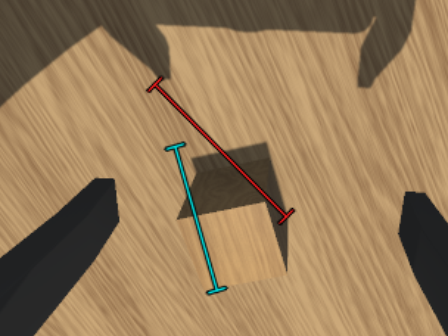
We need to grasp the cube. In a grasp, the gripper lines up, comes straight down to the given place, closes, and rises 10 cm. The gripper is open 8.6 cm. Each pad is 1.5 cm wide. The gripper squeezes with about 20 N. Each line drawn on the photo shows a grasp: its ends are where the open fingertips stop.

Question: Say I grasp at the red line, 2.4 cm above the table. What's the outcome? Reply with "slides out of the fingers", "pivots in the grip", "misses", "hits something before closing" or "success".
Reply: hits something before closing
